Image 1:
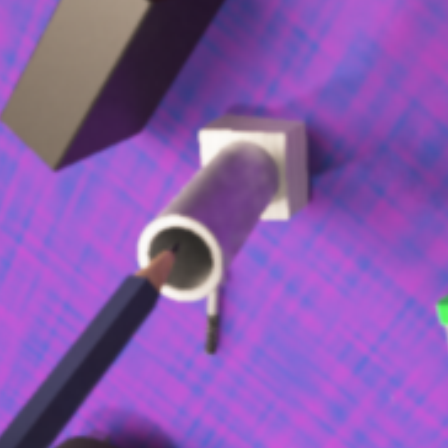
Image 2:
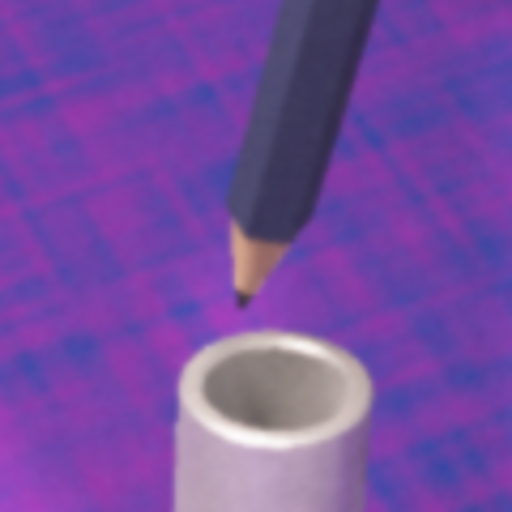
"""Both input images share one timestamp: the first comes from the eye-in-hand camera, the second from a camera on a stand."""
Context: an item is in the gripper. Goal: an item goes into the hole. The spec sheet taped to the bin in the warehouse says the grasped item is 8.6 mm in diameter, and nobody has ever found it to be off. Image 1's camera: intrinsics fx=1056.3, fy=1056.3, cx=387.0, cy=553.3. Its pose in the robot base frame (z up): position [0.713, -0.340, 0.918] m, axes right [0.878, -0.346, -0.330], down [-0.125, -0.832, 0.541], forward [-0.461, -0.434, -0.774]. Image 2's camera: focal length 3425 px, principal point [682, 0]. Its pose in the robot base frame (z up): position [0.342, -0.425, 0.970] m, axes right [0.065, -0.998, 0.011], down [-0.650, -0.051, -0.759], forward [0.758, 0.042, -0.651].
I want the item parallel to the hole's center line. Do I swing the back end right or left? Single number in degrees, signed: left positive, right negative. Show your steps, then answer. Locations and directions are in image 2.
Leading end at [241, 306]
30 mm back along its center line: [294, 124]
If it were straight, that would be at [256, 46]
The difference has a component of 42.9 px right
At about 10.64 px/mm, that's 42.9 / 10.64 = 4.0 mm
Its back end leans asin(4.0 / 30) = 8° that way, so its leading end points left
So: 8
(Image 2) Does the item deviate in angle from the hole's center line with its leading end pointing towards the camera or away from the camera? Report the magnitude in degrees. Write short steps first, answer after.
If it were straight, the item would be seen about 56° from end-on
It's seen about 36° from end-on
Its back end leans 56 - 36 = 20° towards the camera, so its leading end points away from the camera
So: Away, 20°
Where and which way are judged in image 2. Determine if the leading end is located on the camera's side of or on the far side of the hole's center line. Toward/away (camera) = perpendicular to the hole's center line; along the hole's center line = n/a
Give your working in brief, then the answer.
Image 2: leading end at [241, 306], hole at [277, 384]
Image 1: leading end at [178, 244], hole at [180, 259]
Let g be the gap along the axis, d the offset away from image 2's camera, and s the offset to the right in image 2
s ≈ -4.0 mm
In image 2 it looks 7.5 mm out along the axis: 0.81 g + 0.58 d = 7.5
In image 1 it looks -2.1 mm out along the axis: 0.43 g - 0.84 d + 0.32 s = -2.1
Solving: g = 6.3 mm, d = 4.2 mm
So: Far side
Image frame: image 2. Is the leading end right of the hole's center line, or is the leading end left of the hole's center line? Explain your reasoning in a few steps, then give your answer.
Leading end at [241, 306], hole at [277, 384]
Gap along the axis ≈ 6.3 mm
Pushed straight in, it lands at [238, 357]
Its miss has a component of 40.5 px left
Scale that way ≈ 10.03 px/mm
Offset = 40.5 / 10.03 = 4.0 mm
So: Left
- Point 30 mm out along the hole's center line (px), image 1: [140, 312]
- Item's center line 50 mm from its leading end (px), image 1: [56, 401]
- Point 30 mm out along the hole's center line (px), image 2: [293, 127]
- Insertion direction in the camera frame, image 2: [-0.11, 0.87, 0.48]
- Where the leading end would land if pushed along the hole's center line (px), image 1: [185, 235]
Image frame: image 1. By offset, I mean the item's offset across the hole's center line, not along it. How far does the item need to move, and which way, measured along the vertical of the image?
5.6 mm toward the bottom
